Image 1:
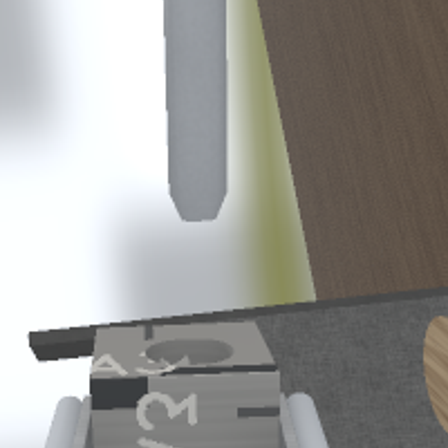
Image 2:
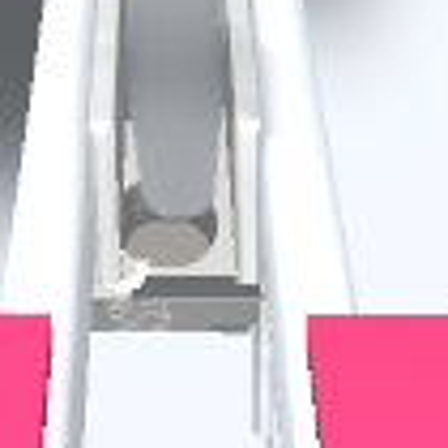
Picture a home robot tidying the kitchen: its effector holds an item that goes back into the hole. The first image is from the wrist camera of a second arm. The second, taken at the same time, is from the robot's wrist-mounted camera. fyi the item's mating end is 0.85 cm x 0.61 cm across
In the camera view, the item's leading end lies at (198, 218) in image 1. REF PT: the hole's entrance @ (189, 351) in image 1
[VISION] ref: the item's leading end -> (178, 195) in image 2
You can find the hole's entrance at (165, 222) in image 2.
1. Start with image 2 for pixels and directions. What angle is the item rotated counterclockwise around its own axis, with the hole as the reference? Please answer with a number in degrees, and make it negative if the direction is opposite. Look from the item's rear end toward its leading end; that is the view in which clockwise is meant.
0.0
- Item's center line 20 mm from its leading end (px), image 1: (196, 76)
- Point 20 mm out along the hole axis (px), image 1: (186, 223)
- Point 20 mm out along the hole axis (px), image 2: (163, 195)
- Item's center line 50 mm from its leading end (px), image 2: (175, 95)
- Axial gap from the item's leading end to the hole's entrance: 21 mm
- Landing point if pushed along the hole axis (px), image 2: (179, 223)
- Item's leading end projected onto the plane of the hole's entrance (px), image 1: (201, 351)
